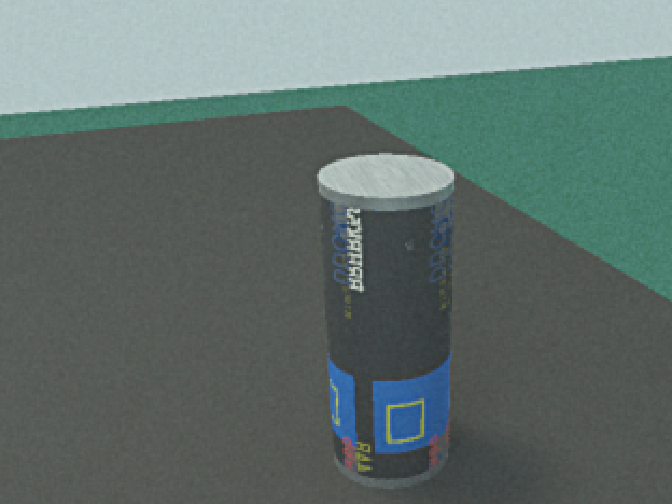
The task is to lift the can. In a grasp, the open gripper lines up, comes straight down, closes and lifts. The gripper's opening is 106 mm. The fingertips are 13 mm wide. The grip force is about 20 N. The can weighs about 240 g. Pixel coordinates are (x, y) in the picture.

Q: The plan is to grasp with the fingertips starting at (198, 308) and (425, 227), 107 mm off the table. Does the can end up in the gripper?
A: No
